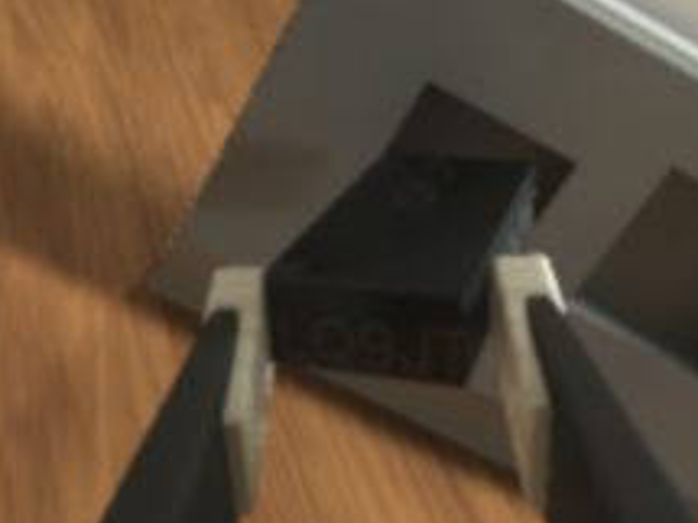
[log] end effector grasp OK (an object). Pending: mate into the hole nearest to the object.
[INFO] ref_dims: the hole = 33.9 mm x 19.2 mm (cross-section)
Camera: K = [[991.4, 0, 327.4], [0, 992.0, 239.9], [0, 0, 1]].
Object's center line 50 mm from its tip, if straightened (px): [469, 328]
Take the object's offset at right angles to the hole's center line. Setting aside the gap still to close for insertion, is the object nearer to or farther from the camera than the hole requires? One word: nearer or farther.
farther
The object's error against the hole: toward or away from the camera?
Away
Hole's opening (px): [477, 162]
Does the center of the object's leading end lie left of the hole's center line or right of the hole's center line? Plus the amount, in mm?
Left, 4.3 mm
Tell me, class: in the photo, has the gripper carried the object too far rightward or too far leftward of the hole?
It has carried it too far leftward.
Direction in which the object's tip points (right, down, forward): [0.33, -0.35, 0.88]
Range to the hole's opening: 19.5 cm
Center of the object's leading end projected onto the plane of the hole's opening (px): [456, 179]
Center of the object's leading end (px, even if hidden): [457, 190]
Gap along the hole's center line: 5.5 mm
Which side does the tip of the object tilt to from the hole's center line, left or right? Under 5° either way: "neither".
Right
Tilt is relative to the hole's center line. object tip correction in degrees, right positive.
-13
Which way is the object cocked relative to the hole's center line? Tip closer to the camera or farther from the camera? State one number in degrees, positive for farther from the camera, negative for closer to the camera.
+7
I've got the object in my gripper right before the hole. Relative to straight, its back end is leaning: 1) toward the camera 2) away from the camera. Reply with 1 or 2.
1
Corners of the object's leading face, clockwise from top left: [387, 154], [531, 162], [529, 227], [388, 217]
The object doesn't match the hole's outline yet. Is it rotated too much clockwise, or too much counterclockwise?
It's rotated too much counterclockwise.
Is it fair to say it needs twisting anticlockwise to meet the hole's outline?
No
